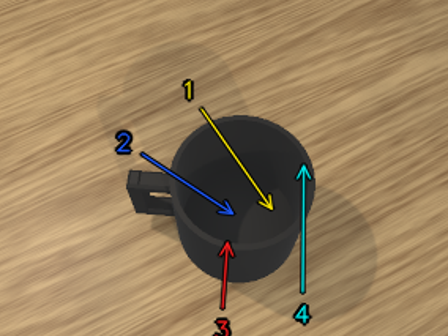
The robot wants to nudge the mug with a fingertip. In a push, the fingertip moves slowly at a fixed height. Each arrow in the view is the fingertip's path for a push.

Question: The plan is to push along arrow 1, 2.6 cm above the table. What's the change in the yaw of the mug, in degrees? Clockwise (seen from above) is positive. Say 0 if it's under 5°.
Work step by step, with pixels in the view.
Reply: The push goes from [201, 108] to [271, 208].
In the view, it goes mostly down.
The center of mass is at [230, 205].
The push's line passes right of the center of mass.
Pushing down, right of the center of mass, turns it clockwise.
Answer: 46
